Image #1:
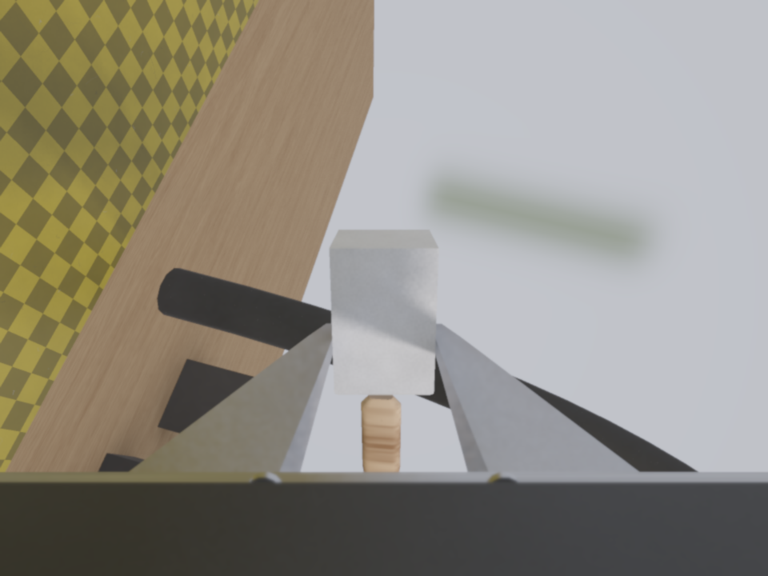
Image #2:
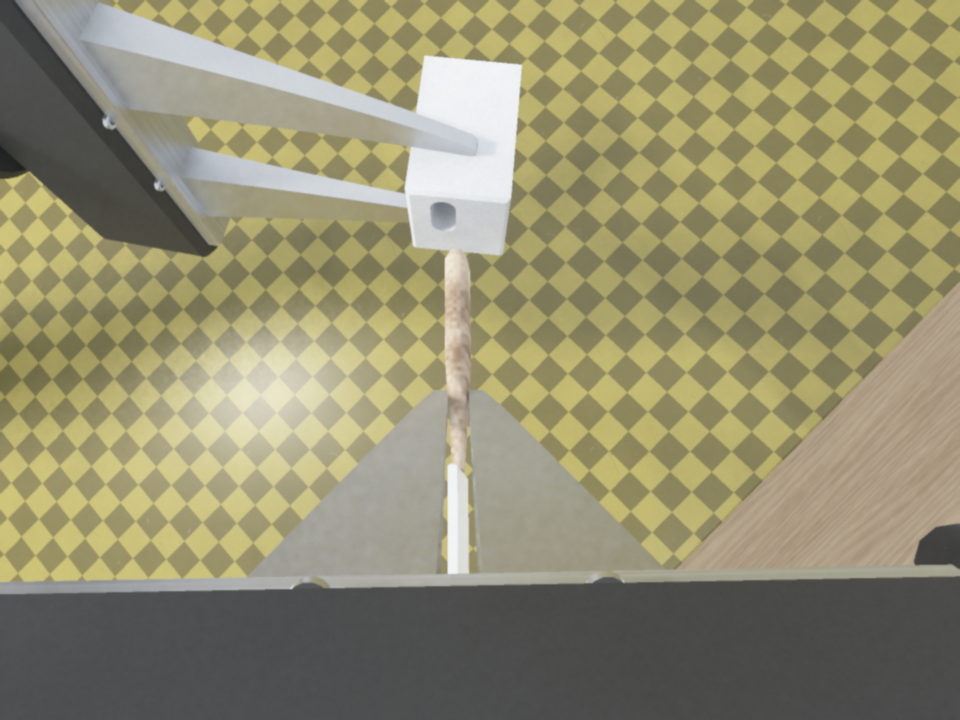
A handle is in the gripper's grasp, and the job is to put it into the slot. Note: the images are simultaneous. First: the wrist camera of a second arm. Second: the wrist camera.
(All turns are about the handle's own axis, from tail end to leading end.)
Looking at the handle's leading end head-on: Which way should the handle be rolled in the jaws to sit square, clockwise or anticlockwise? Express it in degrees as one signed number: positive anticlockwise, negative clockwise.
+6

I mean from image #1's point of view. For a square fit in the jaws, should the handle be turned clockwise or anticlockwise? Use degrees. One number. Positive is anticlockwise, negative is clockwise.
+6

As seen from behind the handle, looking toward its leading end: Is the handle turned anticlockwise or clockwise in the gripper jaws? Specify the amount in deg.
anticlockwise, 6°

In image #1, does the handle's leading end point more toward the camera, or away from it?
toward
